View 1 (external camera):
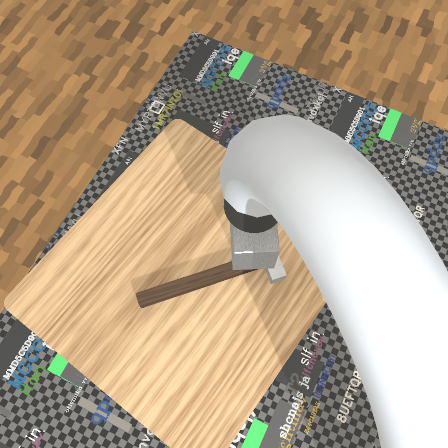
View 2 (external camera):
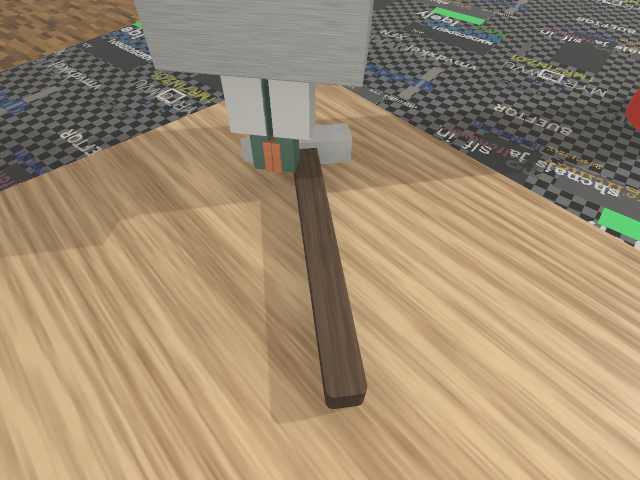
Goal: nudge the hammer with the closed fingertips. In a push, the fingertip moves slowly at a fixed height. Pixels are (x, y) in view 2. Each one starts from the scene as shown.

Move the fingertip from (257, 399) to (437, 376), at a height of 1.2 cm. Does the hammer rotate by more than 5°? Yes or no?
Yes

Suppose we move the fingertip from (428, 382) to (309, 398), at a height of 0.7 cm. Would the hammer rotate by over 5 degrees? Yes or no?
Yes
